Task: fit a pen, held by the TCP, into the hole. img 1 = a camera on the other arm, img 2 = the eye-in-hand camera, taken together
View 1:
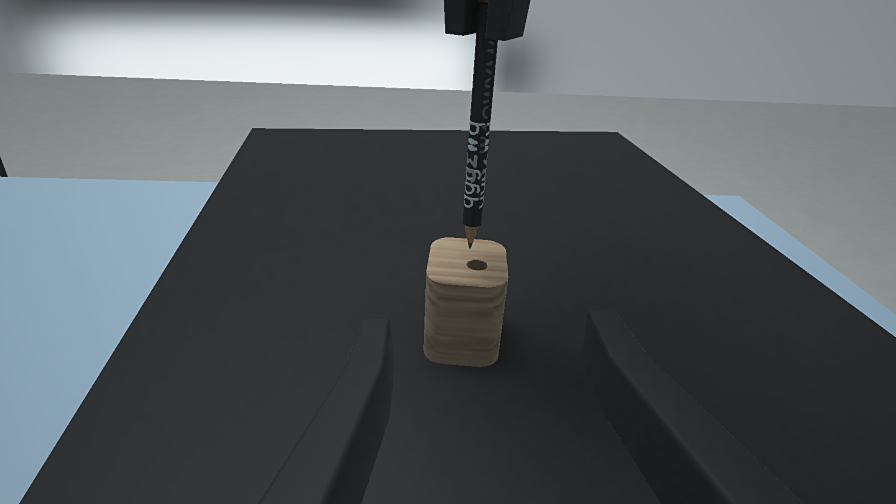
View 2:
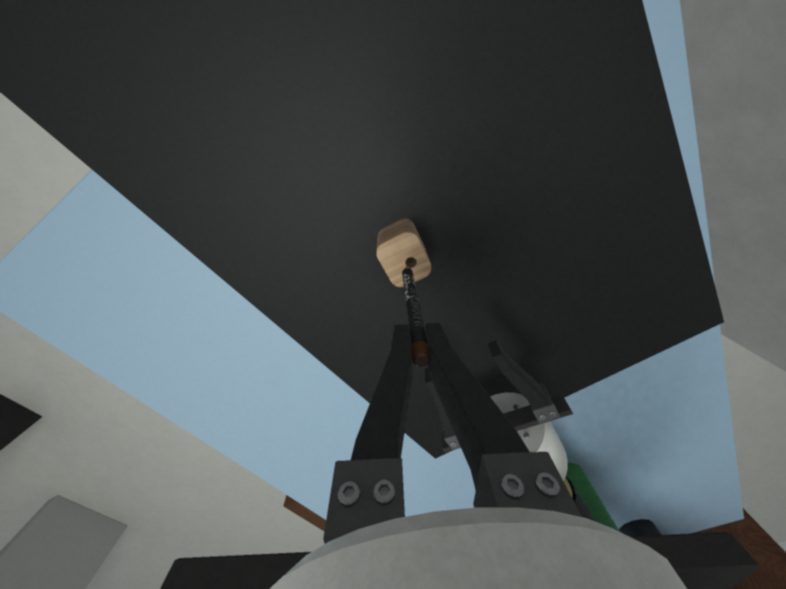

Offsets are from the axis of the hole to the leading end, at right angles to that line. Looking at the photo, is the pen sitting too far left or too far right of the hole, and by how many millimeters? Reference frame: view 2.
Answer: Too far left, 4 mm

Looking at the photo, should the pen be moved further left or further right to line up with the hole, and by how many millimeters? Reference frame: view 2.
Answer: Further right, 4 mm
